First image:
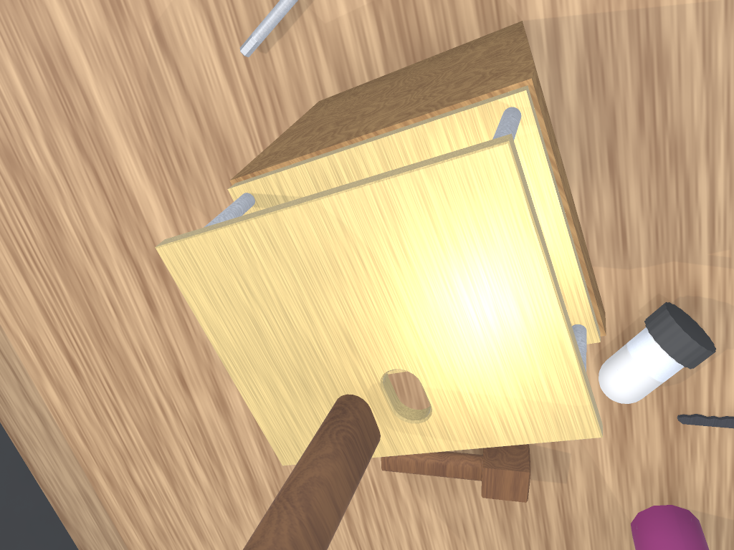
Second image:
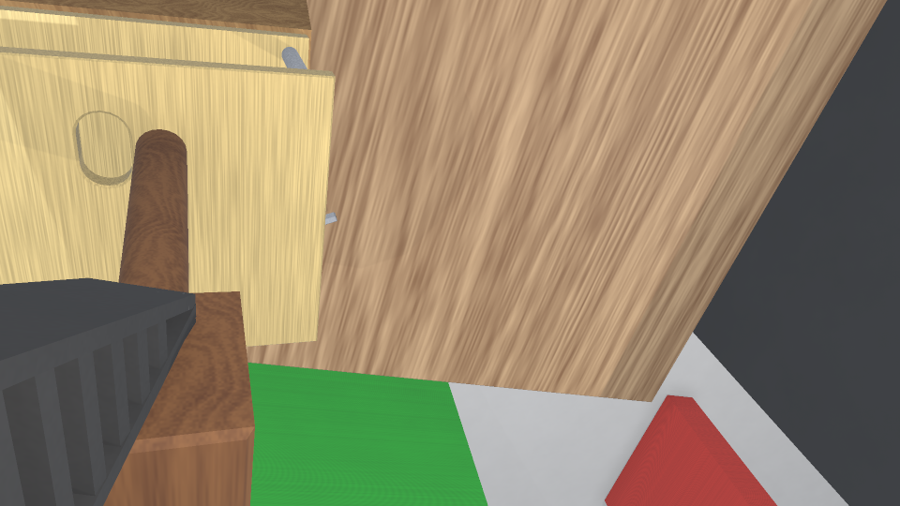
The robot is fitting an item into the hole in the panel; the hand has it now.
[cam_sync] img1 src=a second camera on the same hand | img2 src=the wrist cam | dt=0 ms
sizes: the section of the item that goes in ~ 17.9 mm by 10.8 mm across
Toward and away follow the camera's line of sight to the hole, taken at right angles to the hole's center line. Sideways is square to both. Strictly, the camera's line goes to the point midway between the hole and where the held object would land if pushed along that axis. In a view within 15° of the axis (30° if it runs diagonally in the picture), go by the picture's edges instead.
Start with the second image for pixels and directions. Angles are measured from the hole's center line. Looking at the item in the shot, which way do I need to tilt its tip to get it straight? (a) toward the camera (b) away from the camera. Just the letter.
b
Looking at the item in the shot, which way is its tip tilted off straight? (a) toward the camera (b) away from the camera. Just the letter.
a
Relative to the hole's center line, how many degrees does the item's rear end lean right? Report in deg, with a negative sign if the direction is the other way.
1
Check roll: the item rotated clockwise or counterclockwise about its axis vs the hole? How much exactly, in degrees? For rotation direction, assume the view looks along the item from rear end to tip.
clockwise, 1°
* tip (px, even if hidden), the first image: (358, 420)
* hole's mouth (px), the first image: (406, 397)
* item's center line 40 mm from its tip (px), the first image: (297, 530)
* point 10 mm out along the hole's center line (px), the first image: (397, 421)
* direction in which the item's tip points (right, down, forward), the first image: [0.32, -0.42, 0.85]
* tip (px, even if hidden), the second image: (162, 164)
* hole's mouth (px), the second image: (104, 150)
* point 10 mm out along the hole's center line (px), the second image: (99, 167)
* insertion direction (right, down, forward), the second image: [-0.33, -0.50, 0.80]
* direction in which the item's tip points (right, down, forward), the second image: [-0.32, -0.57, 0.75]
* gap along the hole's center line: 8 mm
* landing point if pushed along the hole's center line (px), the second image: (163, 152)
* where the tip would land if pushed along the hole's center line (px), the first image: (366, 402)
